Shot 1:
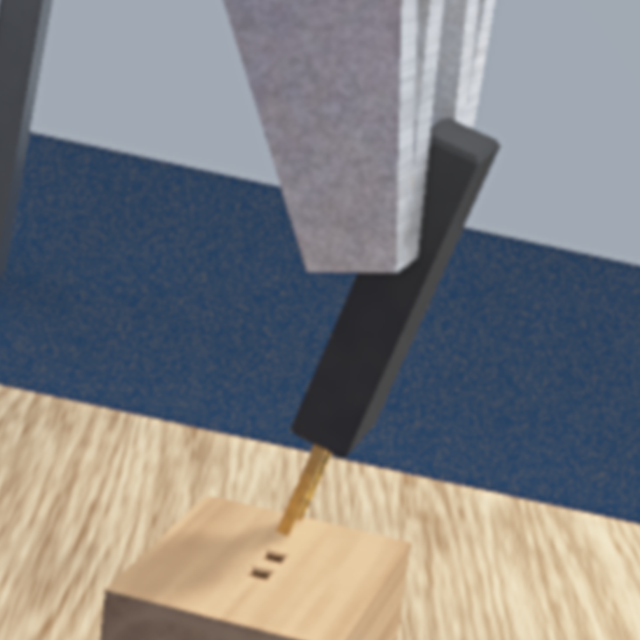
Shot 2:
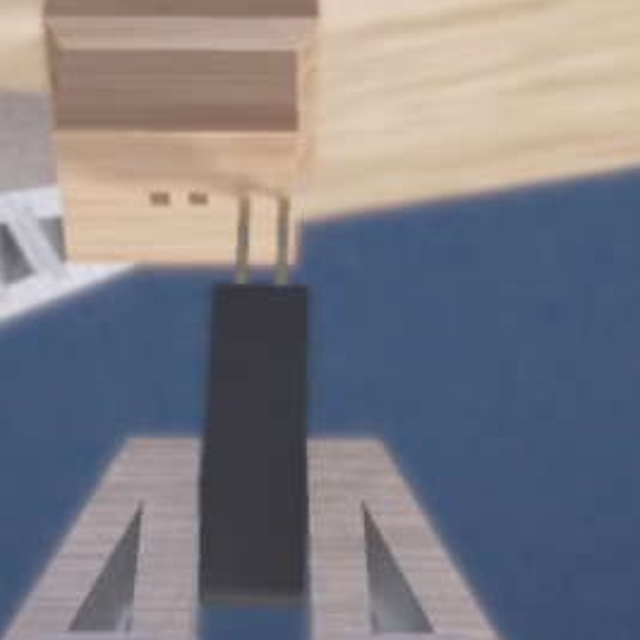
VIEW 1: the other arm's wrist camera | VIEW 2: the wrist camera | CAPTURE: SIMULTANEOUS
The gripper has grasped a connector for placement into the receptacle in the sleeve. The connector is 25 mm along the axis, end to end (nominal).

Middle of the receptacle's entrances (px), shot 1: [266, 564]
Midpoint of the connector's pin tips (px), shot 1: [290, 523]
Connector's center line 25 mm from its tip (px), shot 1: [460, 139]
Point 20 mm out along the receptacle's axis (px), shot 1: [307, 212]
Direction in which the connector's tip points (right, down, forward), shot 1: [-0.35, 0.87, 0.36]
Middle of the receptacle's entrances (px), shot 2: [178, 200]
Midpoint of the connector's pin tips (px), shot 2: [264, 200]
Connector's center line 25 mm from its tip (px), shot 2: [250, 597]
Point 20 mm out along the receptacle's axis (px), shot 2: [163, 467]
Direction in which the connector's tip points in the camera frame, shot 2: [0.03, -0.85, 0.52]
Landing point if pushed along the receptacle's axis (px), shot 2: [264, 196]
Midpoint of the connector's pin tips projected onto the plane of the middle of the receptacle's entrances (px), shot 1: [289, 528]

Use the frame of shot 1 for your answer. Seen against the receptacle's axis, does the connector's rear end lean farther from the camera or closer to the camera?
Closer

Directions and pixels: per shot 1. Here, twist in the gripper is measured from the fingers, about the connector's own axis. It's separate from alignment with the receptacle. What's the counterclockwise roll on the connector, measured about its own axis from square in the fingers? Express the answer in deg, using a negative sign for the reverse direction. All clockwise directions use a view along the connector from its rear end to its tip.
0

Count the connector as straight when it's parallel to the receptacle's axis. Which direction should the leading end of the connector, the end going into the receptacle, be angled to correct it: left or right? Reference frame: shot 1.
right

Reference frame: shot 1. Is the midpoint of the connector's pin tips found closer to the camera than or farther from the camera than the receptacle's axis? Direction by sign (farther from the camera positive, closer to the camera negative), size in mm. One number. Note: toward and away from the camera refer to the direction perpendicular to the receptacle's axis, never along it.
5.5

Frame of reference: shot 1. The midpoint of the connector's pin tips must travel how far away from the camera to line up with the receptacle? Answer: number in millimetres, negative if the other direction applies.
-5.5
